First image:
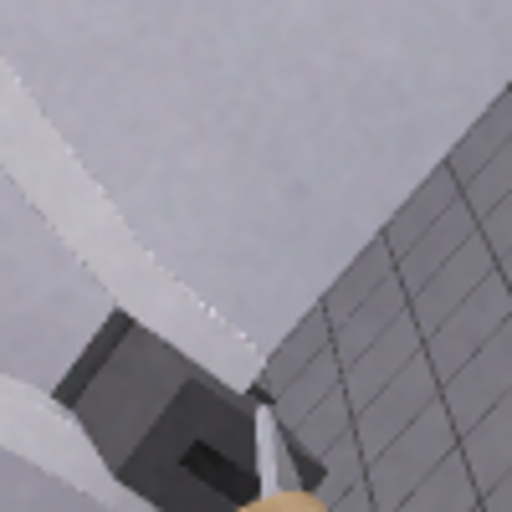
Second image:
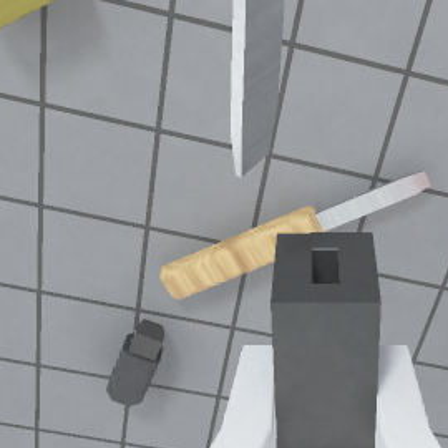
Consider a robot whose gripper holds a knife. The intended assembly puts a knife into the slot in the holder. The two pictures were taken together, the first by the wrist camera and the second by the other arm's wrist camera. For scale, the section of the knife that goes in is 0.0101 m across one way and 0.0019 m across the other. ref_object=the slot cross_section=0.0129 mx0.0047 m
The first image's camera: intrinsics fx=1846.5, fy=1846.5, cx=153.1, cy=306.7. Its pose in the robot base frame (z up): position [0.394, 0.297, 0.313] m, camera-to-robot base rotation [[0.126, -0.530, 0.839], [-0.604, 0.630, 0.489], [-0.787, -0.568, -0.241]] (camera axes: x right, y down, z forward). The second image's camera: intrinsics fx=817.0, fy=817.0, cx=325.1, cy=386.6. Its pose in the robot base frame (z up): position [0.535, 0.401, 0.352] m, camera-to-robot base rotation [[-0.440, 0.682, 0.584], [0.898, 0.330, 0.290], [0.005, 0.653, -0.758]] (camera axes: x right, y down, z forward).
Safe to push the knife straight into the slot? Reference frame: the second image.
No. Swing the knife's tail end 6° left and 13° to the far side, pivoting on its tip. Roll it 29° counterclockwise, as seen from its tail end. Move the knife 11.7 mm right and 6.4 mm to the far side. Then push it straight in.
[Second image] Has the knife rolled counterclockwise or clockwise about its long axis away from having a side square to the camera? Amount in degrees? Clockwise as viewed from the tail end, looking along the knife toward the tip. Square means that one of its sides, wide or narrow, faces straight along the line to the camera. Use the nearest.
Clockwise, 31°
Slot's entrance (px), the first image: (222, 475)
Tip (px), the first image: (275, 432)
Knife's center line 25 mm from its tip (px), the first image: (282, 487)
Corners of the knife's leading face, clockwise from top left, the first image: (259, 406), (266, 404), (290, 458), (283, 461)
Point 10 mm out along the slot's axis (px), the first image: (240, 499)
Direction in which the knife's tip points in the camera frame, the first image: [0.03, -0.19, 0.98]
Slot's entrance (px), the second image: (325, 265)
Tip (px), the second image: (252, 164)
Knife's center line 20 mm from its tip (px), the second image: (258, 41)
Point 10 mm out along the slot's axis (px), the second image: (325, 213)
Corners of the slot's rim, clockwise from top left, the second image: (312, 248), (337, 248), (339, 282), (312, 282)
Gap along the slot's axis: 21.3 mm
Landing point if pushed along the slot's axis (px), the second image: (259, 283)
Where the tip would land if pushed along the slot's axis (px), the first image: (233, 386)
